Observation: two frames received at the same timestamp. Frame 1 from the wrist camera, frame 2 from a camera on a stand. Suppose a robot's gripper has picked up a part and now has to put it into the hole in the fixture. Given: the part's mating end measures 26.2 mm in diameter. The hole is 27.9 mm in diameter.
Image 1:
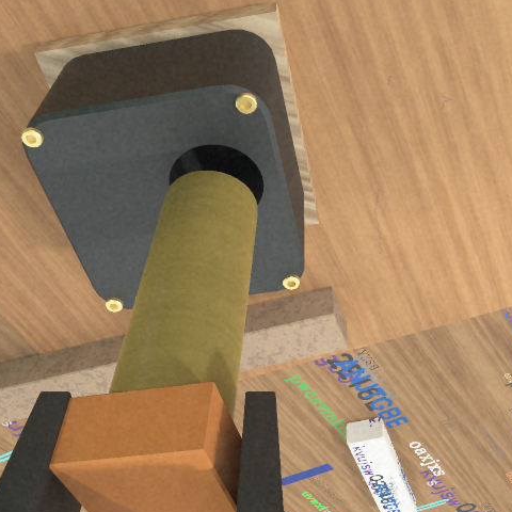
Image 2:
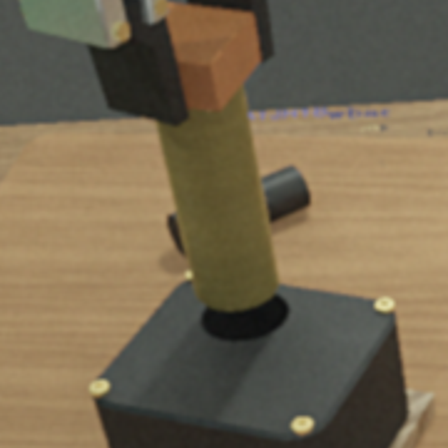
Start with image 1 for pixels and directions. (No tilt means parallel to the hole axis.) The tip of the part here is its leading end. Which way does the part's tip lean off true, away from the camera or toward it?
Toward
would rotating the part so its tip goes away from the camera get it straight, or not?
yes
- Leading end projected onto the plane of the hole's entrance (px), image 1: (215, 184)
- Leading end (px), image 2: (237, 284)
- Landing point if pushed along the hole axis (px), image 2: (243, 315)
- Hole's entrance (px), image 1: (216, 184)
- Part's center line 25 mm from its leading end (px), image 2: (222, 216)
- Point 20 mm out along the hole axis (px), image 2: (233, 261)
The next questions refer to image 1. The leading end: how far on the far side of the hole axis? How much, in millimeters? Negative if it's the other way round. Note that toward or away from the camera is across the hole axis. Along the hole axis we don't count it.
-0.1
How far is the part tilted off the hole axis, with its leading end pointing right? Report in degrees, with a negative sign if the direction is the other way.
+1
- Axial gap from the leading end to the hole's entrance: 11.7 mm
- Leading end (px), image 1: (211, 208)
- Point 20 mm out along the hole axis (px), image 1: (209, 227)
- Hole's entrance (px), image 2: (245, 315)
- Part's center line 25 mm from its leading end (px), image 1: (198, 270)
